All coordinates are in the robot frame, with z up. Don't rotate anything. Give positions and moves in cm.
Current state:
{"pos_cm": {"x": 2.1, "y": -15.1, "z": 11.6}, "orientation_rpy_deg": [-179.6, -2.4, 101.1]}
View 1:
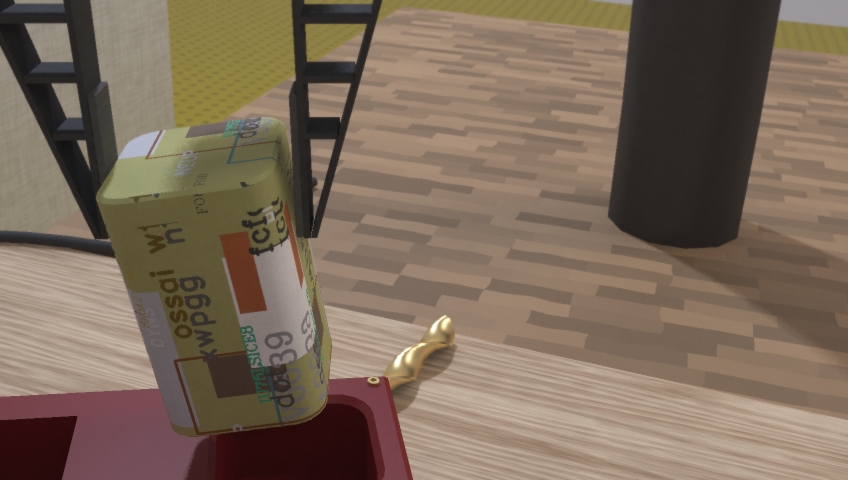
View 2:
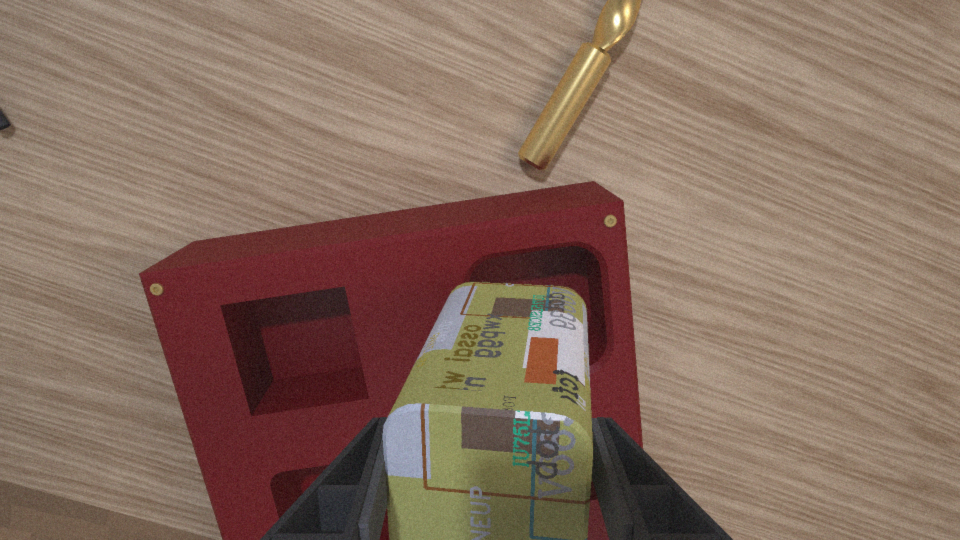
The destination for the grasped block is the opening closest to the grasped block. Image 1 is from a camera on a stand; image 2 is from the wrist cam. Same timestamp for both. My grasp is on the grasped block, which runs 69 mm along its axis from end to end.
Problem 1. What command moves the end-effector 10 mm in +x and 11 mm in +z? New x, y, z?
{"x": 3.1, "y": -15.1, "z": 12.7}
